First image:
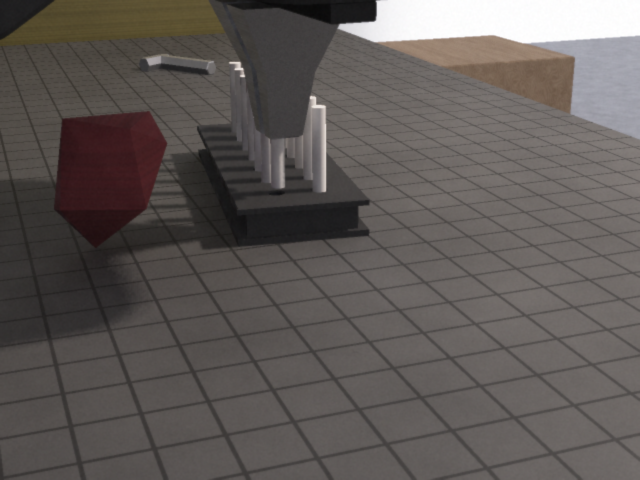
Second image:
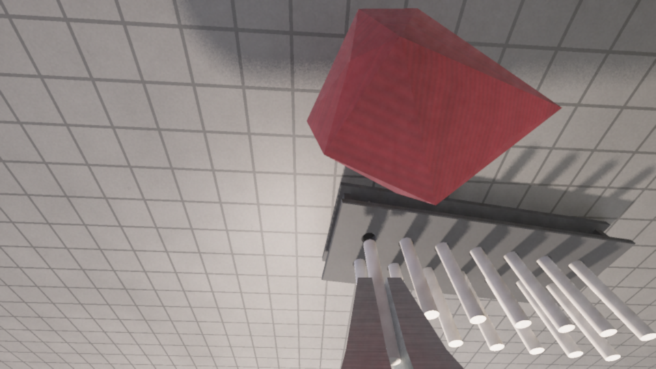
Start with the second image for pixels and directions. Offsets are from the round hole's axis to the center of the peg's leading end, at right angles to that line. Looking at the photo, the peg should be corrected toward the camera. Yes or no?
Yes
